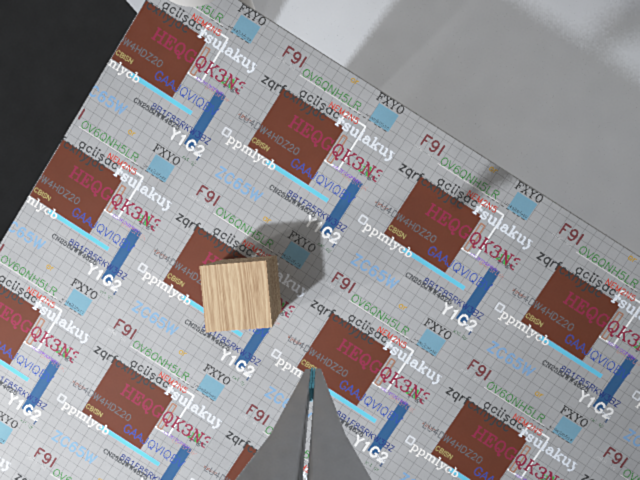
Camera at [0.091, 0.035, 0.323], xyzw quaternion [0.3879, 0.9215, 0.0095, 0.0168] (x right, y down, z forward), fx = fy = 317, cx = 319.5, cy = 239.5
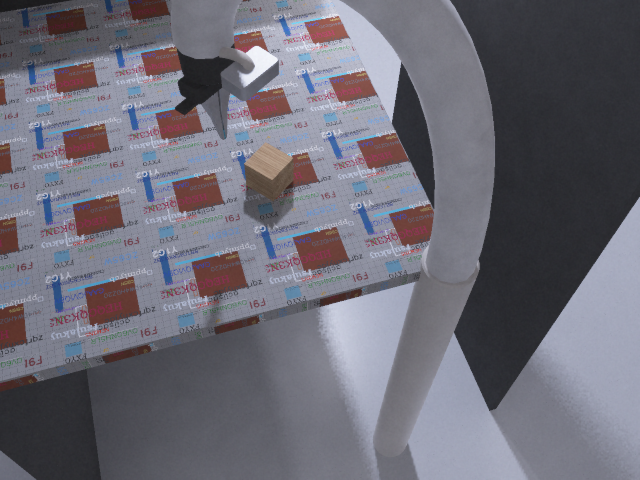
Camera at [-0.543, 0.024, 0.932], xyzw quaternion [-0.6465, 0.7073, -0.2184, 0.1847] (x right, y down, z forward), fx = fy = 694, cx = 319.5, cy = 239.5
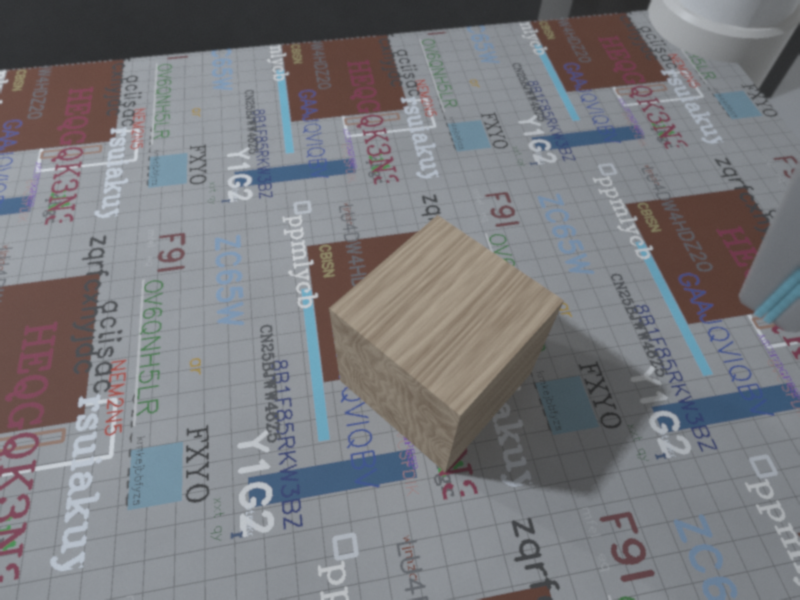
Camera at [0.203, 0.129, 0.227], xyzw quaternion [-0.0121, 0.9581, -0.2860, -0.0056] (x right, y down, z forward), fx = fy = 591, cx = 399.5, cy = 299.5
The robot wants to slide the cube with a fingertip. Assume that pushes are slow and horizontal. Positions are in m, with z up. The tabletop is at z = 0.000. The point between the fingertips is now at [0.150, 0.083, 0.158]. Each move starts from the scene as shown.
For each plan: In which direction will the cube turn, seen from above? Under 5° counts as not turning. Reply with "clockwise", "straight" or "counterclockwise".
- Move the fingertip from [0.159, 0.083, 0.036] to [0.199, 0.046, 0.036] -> clockwise
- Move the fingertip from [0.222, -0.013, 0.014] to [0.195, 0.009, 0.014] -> straight
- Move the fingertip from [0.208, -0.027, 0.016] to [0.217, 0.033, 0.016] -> counterclockwise
